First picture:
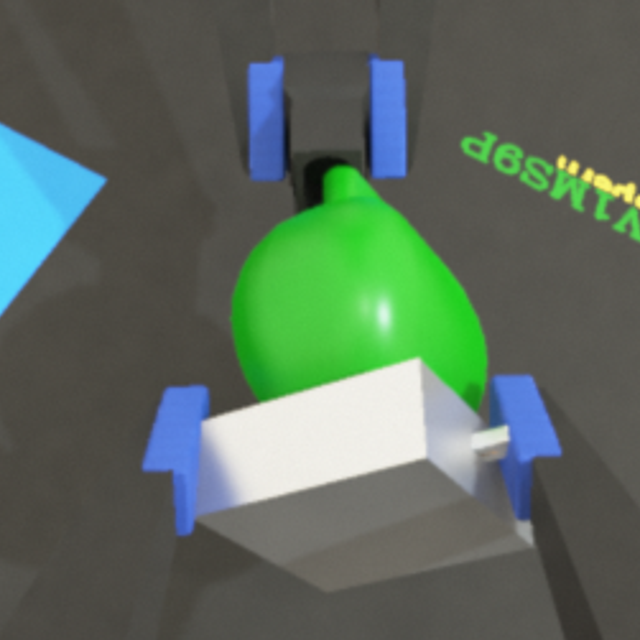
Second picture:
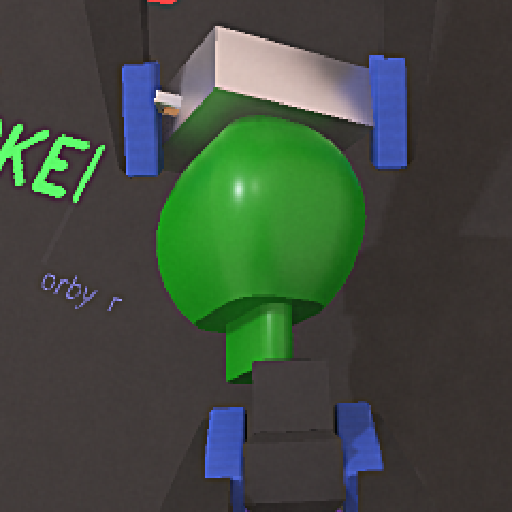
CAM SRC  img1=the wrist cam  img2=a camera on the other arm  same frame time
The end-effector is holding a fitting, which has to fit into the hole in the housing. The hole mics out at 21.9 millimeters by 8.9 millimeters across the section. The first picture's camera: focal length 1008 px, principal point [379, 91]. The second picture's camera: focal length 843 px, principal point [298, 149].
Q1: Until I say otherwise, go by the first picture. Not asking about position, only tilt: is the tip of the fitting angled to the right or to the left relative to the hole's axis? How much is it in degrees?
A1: 0.4° right
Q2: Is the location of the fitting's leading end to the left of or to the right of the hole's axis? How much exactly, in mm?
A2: 5.4 mm right
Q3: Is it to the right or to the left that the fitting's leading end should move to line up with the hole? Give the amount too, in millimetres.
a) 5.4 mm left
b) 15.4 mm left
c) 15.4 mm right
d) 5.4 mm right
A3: a
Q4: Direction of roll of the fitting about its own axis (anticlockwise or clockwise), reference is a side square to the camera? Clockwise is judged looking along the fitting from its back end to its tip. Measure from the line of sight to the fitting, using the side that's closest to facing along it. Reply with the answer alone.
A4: anticlockwise
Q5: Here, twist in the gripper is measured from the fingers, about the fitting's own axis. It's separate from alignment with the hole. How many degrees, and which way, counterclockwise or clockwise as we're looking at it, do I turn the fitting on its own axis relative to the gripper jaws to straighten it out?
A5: 28.7 degrees clockwise
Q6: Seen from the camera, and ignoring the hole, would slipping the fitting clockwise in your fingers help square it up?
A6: Yes
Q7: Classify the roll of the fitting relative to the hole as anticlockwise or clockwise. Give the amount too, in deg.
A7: 28.7° anticlockwise
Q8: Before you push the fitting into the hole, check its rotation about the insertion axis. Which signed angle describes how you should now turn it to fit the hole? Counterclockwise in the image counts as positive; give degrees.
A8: -28.7°
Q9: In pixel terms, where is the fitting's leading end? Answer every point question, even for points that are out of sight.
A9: [359, 195]
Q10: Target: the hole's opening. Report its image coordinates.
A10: [328, 195]
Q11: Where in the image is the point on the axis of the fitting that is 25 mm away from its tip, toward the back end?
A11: [363, 318]
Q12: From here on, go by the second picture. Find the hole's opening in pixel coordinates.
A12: [289, 374]
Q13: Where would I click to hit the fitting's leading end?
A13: [258, 374]
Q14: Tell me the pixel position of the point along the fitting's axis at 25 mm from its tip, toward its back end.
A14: [257, 243]
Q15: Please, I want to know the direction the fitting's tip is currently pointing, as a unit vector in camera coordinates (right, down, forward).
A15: [0.03, 0.90, -0.44]
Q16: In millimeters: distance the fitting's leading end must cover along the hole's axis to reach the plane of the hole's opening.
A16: 0.2 mm
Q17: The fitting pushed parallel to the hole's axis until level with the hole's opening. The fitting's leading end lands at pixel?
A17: [258, 376]
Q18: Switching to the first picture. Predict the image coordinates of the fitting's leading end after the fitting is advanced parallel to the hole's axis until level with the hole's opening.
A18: [359, 194]
